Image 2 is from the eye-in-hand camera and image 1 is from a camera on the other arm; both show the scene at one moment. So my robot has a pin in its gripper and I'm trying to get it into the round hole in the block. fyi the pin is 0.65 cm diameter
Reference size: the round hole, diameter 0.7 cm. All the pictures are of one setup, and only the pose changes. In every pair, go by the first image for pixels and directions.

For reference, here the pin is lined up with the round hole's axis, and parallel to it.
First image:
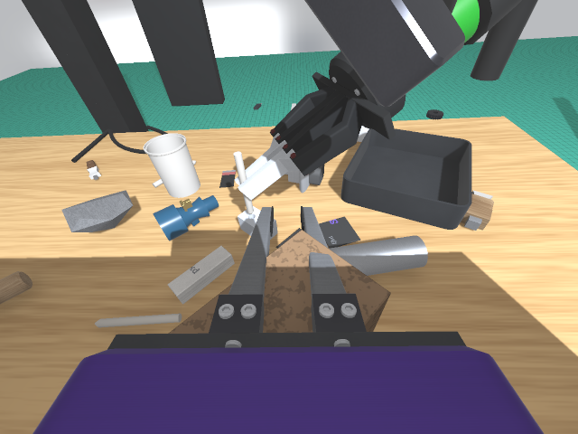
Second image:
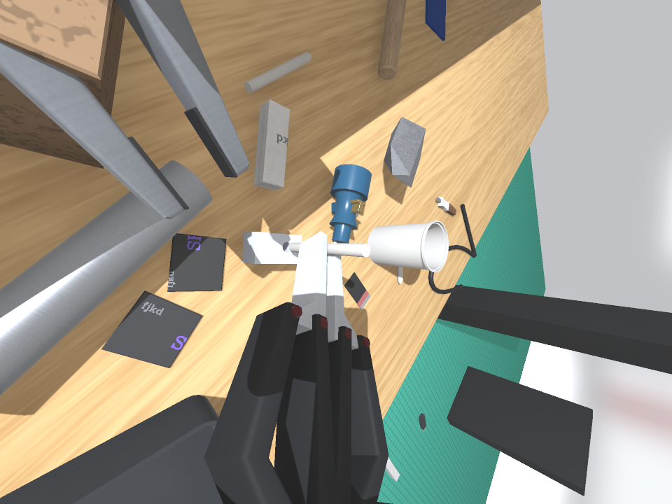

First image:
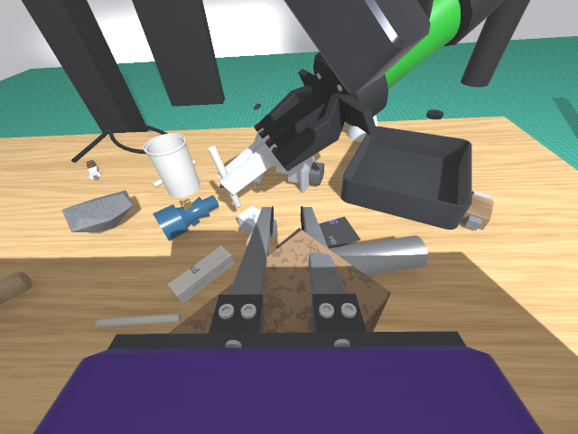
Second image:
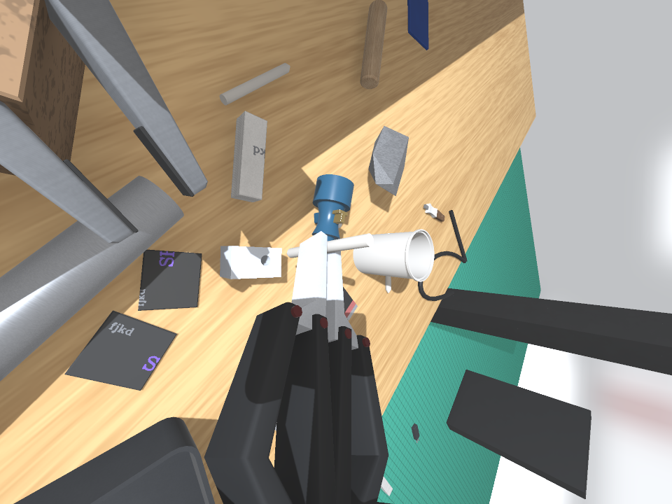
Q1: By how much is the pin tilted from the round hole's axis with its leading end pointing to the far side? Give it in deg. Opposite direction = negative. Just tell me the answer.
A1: 1
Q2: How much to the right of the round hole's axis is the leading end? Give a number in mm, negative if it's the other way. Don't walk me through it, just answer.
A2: -9.8
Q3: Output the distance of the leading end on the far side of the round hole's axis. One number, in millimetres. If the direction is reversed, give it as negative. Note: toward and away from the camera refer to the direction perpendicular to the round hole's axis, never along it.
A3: 6.2
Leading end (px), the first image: (239, 207)
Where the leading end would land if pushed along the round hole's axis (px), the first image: (241, 214)
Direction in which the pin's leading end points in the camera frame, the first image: [0.17, 0.66, 0.73]
